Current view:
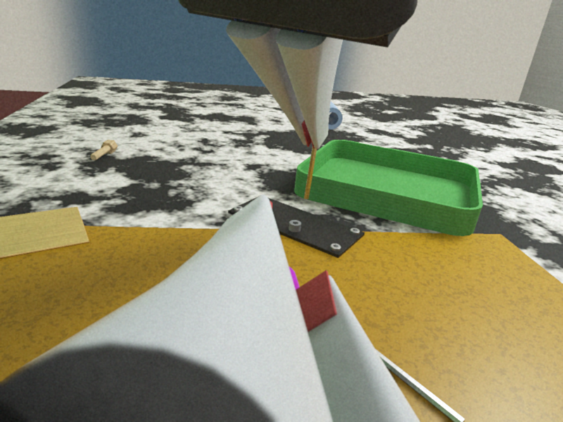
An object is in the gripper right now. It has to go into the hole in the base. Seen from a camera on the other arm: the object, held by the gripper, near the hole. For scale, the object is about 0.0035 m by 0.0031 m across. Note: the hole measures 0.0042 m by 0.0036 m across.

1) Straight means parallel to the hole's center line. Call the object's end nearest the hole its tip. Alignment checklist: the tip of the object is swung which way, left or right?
left
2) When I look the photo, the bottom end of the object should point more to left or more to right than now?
right
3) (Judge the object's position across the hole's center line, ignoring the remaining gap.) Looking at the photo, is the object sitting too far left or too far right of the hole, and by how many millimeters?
Too far right, 5.5 mm
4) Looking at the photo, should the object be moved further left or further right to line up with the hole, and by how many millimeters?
Further left, 5.5 mm
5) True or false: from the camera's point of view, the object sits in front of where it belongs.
False
